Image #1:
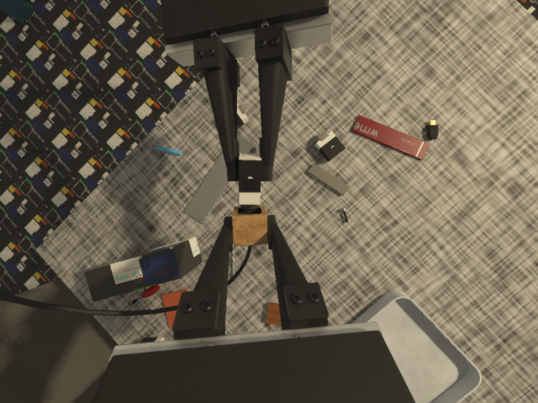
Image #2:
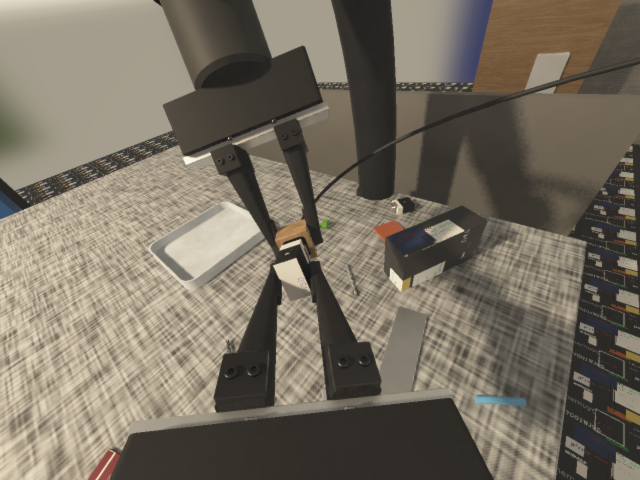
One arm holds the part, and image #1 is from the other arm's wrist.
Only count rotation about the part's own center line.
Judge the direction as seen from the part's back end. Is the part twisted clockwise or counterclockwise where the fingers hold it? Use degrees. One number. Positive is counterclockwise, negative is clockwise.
20.0
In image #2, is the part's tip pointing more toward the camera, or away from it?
away
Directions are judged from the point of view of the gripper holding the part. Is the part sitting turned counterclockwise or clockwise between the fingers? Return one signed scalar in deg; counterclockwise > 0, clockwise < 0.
20.0
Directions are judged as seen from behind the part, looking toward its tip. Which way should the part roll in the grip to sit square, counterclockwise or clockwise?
clockwise
